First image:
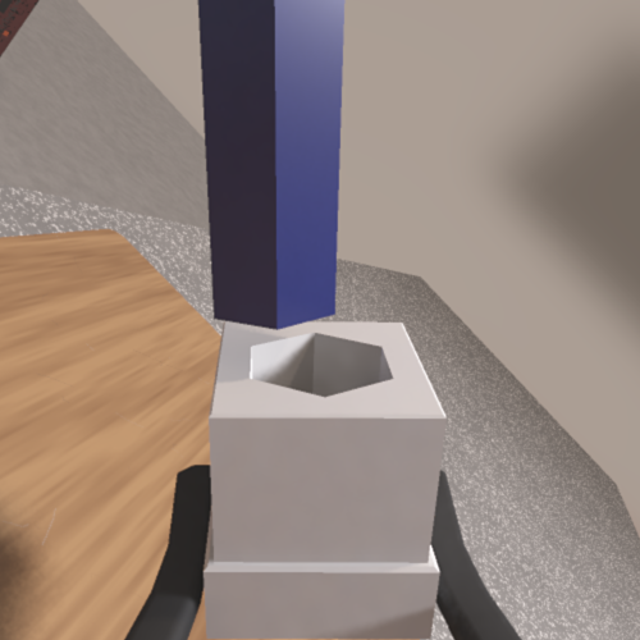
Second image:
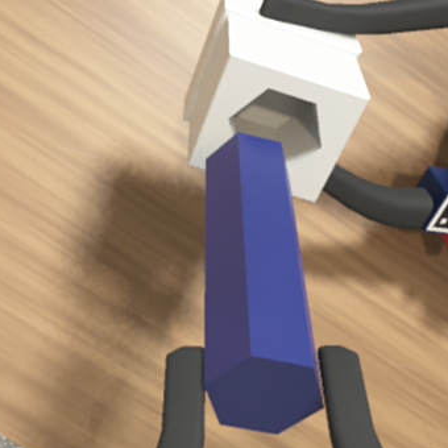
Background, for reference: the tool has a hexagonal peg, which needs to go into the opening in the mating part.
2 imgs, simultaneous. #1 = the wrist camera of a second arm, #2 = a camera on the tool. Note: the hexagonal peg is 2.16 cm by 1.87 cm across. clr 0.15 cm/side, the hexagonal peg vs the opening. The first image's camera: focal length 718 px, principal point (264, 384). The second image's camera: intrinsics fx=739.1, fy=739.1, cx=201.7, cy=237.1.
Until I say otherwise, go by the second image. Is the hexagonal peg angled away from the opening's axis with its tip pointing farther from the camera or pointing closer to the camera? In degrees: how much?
1° closer

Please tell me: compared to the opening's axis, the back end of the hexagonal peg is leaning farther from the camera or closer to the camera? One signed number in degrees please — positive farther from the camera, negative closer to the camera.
+1
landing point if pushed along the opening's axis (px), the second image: (246, 152)
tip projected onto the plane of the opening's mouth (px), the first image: (271, 349)
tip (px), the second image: (247, 168)

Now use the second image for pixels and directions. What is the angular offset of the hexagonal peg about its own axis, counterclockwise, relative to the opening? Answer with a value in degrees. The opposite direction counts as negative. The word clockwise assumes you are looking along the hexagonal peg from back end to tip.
+4

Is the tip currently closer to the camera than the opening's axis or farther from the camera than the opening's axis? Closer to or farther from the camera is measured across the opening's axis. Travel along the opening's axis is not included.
farther
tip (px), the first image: (272, 304)
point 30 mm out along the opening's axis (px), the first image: (326, 167)
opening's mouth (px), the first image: (319, 361)

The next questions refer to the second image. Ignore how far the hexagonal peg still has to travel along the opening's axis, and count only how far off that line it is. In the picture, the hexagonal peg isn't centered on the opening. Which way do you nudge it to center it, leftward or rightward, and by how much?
Rightward, 7.7 mm

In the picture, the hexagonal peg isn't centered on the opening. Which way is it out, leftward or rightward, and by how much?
Leftward, 7.7 mm
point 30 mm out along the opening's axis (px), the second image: (284, 201)

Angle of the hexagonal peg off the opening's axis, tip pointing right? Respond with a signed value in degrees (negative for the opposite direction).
0
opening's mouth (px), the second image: (275, 133)
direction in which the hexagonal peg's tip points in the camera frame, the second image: [0.01, -0.62, 0.78]
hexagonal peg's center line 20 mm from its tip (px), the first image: (270, 177)

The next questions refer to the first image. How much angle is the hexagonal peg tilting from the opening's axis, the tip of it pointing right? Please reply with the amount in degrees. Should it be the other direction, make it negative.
+1
